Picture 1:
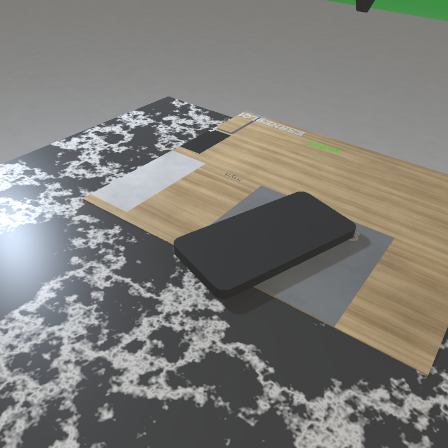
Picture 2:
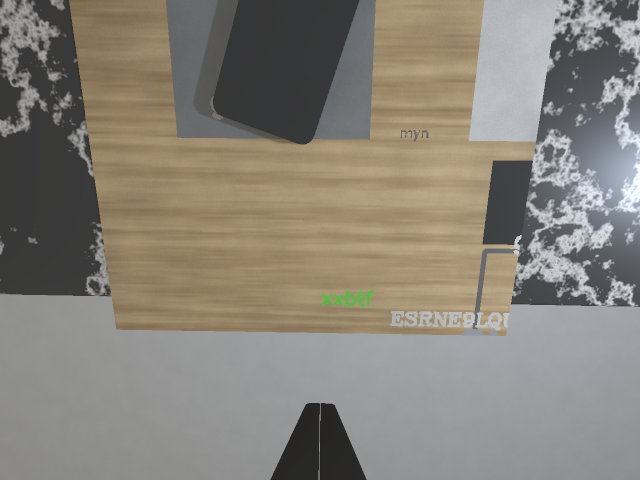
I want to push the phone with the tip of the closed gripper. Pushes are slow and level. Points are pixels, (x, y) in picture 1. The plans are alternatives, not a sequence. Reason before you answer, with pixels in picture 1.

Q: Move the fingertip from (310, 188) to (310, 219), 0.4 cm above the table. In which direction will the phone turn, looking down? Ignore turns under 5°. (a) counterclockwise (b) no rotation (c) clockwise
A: Center of mass: (268, 237)
Looking along the push, its line passes 3.4 cm left of the center of mass.
Pushing on the left turns it clockwise.
Answer: c

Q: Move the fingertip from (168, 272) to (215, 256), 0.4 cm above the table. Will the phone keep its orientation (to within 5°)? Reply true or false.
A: Center of mass: (268, 237)
The line of the push goes through the center of mass.
That leaves almost no lever to turn it.
Answer: true

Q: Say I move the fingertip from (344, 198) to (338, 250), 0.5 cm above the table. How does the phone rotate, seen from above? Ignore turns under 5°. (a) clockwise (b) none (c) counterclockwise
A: Center of mass: (268, 237)
Looking along the push, its line passes 5.6 cm left of the center of mass.
Pushing on the left turns it clockwise.
Answer: a

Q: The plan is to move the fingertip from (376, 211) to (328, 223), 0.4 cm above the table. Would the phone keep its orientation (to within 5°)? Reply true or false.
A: Center of mass: (268, 237)
Looking along the push, its line passes 0.1 cm left of the center of mass.
That leaves almost no lever to turn it.
Answer: true

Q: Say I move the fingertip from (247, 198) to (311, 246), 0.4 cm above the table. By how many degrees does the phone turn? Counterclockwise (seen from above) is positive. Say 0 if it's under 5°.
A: Center of mass: (268, 237)
Looking along the push, its line passes 2.2 cm left of the center of mass.
Pushing on the left turns it clockwise.
Answer: -42
